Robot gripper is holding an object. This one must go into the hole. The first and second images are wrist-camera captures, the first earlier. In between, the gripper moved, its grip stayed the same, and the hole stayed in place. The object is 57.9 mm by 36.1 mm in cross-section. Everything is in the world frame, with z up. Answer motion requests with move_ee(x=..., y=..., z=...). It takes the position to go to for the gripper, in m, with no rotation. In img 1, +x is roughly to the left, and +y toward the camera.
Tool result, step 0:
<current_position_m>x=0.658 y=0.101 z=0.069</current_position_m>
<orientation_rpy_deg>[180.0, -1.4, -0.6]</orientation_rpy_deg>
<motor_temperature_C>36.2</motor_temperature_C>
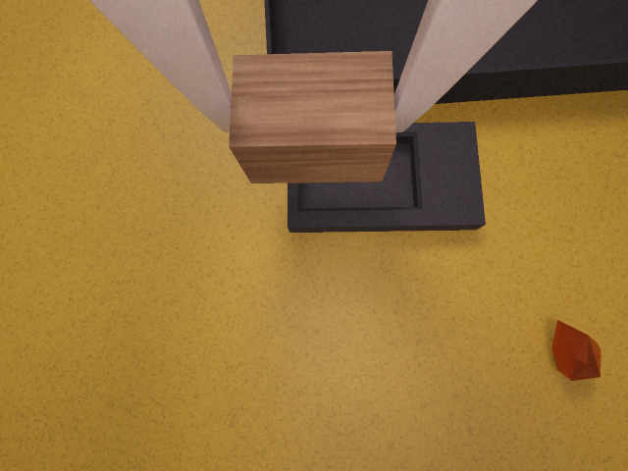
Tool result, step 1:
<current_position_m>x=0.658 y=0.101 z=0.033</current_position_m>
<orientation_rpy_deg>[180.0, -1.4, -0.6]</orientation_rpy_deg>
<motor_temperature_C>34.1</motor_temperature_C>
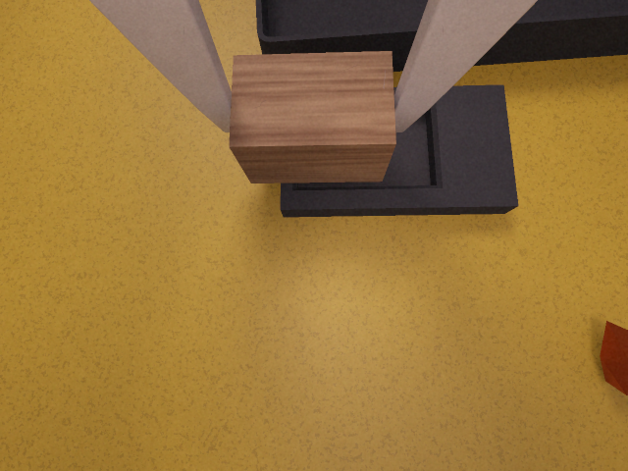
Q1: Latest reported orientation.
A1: [180.0, -1.4, -0.6]

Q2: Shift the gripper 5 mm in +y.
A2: move_ee(x=0.658, y=0.106, z=0.033)

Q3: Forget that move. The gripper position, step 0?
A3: x=0.658 y=0.101 z=0.069
